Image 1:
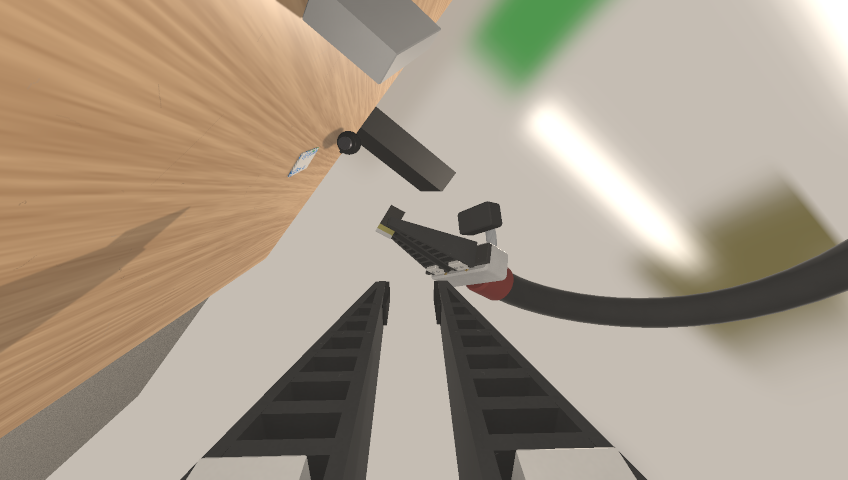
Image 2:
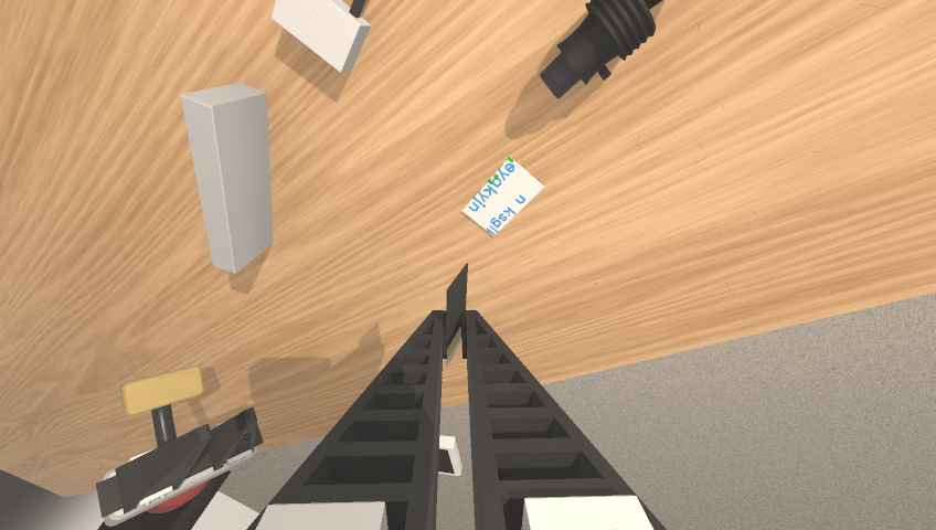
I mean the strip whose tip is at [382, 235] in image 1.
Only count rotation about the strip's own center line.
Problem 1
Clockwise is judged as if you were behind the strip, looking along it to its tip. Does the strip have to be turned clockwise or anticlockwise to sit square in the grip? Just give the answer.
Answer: anticlockwise
